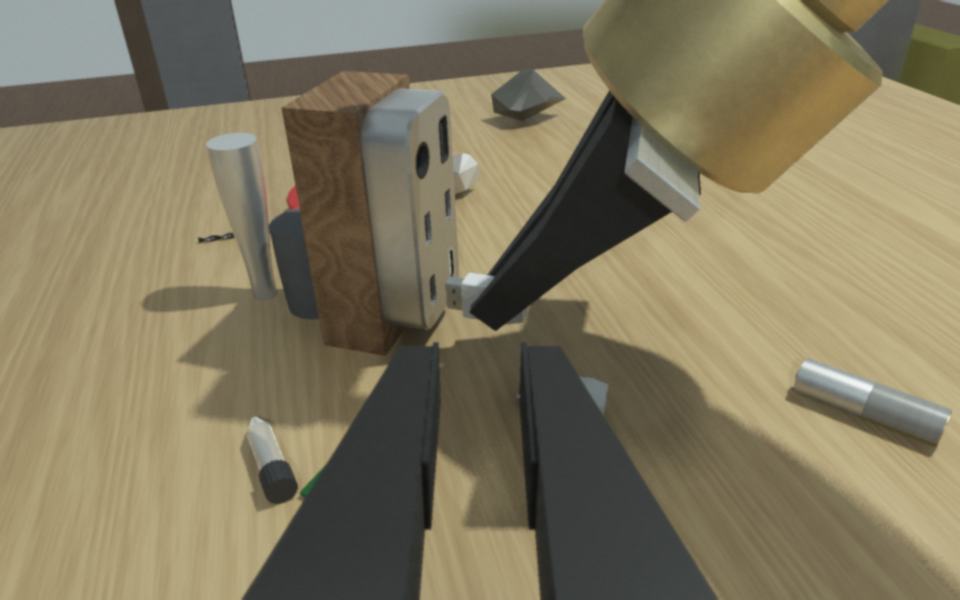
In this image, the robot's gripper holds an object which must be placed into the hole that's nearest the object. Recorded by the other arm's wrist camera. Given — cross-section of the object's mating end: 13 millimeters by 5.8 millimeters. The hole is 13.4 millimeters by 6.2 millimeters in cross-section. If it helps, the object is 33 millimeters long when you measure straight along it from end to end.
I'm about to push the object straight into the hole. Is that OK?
Yes. It's lined up and straight, so slide it straight in.
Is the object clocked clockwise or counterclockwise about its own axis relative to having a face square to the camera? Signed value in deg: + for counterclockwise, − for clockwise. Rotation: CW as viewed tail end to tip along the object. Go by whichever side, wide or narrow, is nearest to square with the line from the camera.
34
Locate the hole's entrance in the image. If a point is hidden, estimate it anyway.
(433, 289)
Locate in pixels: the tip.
(448, 292)
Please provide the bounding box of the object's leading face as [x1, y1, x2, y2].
[445, 275, 451, 309]
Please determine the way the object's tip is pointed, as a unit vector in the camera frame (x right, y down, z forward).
[-0.95, -0.15, 0.28]
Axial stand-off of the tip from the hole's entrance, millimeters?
6.8 mm
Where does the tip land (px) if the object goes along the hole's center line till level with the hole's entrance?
(433, 290)
